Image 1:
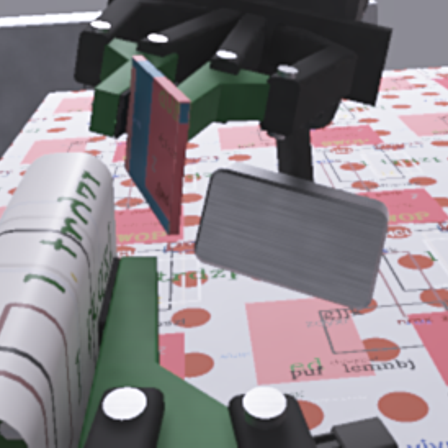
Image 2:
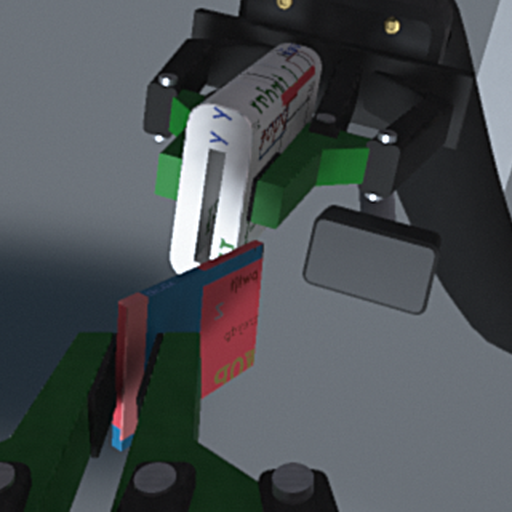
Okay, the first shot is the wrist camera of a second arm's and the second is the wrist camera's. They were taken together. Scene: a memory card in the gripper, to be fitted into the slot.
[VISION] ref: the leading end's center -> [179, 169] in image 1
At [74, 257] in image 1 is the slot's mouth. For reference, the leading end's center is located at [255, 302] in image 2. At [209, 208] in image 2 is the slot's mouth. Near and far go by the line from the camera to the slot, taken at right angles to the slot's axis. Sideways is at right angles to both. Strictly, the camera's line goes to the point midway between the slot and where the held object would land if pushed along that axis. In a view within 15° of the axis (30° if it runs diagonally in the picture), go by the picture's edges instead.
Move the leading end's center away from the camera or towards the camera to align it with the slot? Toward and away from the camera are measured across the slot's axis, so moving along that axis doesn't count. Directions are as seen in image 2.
towards
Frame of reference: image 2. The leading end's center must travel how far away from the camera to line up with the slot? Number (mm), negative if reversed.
-0.7
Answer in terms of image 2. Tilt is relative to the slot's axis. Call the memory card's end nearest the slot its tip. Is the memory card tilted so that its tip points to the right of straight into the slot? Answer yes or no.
yes
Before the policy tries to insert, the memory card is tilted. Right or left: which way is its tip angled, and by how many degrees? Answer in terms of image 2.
Right, 20 degrees
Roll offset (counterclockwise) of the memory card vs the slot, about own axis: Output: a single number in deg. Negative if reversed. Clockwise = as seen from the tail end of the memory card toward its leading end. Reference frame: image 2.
7
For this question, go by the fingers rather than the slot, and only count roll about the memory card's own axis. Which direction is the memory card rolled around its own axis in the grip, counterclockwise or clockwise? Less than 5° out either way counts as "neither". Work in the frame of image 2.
clockwise
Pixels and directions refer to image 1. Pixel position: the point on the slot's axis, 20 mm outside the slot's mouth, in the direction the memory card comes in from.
[95, 196]
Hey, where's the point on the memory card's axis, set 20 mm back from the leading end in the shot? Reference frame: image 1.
[148, 131]
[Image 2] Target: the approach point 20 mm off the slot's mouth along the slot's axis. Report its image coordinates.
[165, 256]
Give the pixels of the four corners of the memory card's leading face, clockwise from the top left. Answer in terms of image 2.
[255, 239], [265, 242], [254, 364], [245, 360]
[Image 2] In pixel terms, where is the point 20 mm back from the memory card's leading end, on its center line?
[176, 346]
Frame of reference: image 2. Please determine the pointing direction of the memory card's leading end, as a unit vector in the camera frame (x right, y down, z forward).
[0.58, -0.12, 0.81]
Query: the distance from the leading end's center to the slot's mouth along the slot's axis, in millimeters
13.9
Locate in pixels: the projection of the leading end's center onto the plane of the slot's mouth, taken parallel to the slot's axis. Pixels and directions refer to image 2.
[277, 265]
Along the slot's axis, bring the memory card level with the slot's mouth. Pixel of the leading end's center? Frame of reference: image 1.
[174, 210]
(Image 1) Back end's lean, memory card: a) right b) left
b
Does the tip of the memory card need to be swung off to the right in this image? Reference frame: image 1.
No.
